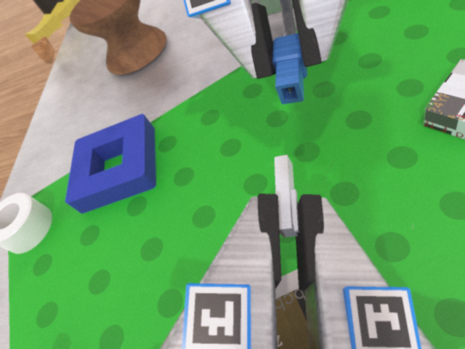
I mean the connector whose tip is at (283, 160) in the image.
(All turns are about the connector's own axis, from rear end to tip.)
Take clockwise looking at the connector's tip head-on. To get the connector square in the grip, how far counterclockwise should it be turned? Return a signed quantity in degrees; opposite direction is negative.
23

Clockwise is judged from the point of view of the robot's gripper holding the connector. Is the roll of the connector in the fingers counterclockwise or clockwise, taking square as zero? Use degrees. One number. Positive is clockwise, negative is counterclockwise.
-23

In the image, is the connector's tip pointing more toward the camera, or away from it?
Away

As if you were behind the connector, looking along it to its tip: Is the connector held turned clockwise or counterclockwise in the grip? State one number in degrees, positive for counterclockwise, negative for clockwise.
23

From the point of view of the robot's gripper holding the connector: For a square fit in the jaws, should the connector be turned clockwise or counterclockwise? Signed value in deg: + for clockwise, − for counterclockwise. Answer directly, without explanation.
23
